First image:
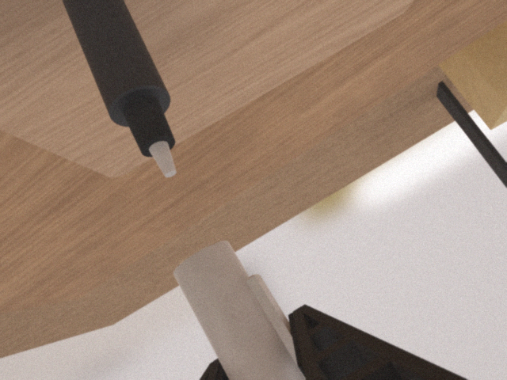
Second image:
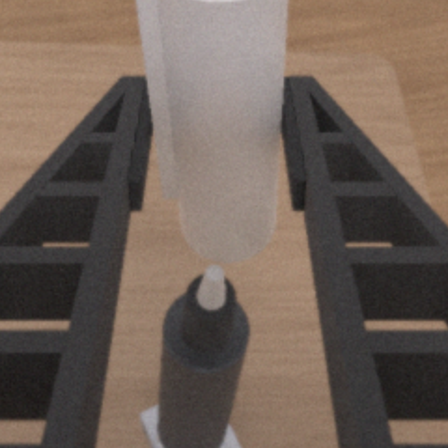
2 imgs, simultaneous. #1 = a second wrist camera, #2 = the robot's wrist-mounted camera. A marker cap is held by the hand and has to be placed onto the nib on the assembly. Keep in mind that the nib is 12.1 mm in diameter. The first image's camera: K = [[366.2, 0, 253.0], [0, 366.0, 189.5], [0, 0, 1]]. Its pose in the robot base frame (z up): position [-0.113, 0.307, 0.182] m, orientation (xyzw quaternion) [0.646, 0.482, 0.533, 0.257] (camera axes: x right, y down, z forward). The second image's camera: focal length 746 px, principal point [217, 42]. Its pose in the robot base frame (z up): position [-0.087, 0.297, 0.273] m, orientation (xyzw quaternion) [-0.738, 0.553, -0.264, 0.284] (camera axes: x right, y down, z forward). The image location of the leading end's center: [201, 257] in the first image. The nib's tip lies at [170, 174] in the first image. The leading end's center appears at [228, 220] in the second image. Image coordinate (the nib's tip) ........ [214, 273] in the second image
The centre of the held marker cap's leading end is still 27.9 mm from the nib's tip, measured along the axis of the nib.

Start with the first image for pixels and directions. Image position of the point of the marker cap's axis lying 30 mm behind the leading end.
[262, 364]

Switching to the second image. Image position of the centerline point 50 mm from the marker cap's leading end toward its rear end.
[222, 3]

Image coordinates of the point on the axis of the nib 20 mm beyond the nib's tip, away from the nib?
[222, 219]

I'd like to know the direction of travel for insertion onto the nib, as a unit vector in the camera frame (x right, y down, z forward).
[-0.08, 0.71, 0.70]

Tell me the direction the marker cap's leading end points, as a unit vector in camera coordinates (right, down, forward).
[0.03, 0.71, 0.70]

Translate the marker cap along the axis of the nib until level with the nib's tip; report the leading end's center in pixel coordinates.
[216, 296]

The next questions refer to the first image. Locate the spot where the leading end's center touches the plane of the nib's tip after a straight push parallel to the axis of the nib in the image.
[162, 169]

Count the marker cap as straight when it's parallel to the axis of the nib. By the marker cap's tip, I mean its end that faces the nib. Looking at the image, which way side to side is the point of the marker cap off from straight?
Left

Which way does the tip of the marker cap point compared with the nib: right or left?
Left

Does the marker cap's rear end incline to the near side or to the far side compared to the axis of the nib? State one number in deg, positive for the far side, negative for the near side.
-1.7

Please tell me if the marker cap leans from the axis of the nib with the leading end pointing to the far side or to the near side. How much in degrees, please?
far side, 1.7°

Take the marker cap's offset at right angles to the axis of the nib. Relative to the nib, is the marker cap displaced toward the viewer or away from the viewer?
Toward the viewer

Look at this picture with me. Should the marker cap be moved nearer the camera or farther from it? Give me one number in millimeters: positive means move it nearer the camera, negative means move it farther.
-4.9 mm

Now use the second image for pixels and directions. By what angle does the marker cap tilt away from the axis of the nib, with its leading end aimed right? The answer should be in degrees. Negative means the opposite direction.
+5.7

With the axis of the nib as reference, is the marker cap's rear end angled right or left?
left
